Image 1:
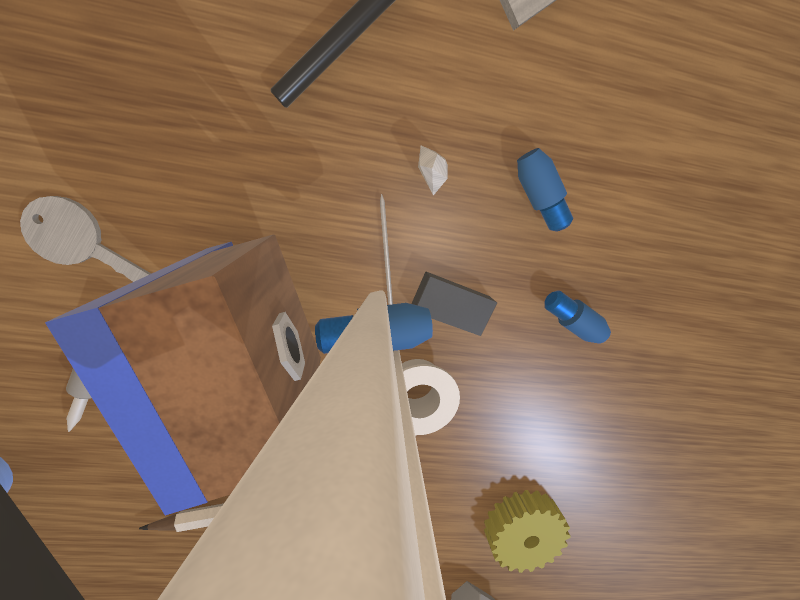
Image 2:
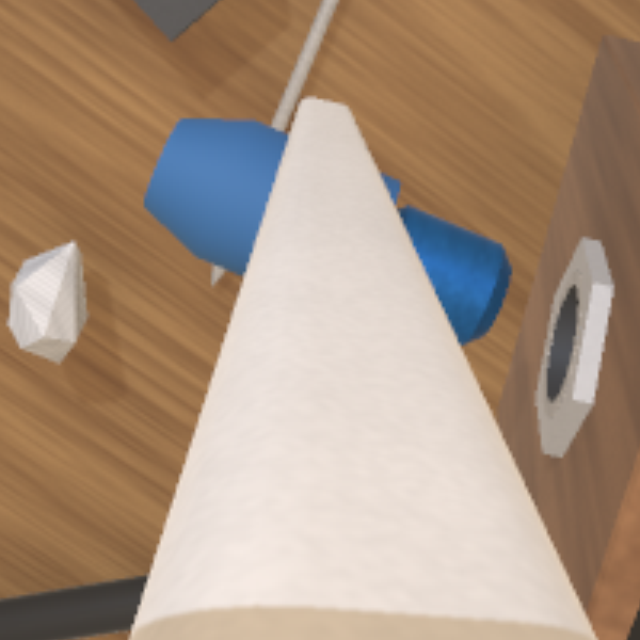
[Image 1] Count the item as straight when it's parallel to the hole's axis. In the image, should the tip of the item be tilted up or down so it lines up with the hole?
down

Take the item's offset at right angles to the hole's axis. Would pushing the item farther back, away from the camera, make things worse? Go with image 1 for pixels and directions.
Yes

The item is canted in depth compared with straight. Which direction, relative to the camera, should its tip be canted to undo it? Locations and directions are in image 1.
Away from the camera
